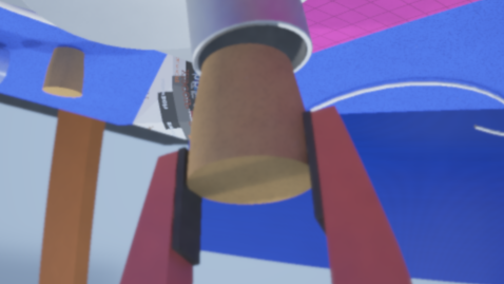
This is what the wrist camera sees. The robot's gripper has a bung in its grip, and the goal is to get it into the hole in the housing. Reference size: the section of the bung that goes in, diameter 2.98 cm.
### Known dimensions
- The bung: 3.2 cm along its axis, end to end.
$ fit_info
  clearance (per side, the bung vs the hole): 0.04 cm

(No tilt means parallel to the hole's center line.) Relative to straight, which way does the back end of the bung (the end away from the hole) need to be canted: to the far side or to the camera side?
Far side
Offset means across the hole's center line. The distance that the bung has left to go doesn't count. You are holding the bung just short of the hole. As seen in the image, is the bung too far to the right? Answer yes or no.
No
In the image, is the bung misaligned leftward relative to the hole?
Yes
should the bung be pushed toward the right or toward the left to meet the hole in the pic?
toward the right
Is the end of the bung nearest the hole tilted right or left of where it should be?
right
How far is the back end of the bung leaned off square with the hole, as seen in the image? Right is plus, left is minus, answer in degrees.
-5°
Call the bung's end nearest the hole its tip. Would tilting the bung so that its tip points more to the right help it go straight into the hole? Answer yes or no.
no
